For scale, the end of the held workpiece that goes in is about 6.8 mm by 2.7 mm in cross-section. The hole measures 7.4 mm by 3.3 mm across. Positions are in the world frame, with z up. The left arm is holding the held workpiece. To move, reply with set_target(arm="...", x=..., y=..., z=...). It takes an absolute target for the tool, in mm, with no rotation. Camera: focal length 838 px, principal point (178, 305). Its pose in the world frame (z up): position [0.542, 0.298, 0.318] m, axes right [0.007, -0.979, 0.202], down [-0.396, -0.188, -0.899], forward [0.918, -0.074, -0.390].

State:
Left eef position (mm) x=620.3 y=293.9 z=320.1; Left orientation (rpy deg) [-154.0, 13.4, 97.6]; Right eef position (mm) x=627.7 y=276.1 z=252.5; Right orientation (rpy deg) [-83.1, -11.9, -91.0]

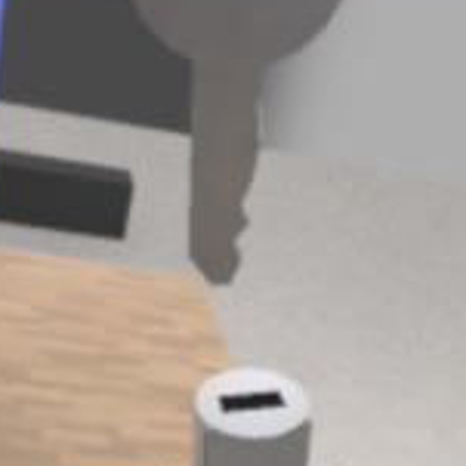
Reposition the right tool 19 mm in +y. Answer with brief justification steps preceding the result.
Now at x=627.7 y=276.1 z=252.5
Move by x=0.0 y=19.0 z=0.0
x: 627.7 + 0.0 = 627.7
y: 276.1 + 19.0 = 295.1
z: 252.5 + 0.0 = 252.5
Answer: set_target(arm="right", x=627.7, y=295.1, z=252.5)

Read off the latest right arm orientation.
[-83.1, -11.9, -91.0]

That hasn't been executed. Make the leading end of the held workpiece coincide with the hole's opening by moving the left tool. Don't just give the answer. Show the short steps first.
Now at x=620.3 y=293.9 z=320.1
Move by x=3.2 y=-7.1 z=-15.1
x: 620.3 + 3.2 = 623.5
y: 293.9 - 7.1 = 286.8
z: 320.1 - 15.1 = 305.0
Answer: set_target(arm="left", x=623.5, y=286.8, z=305.0)
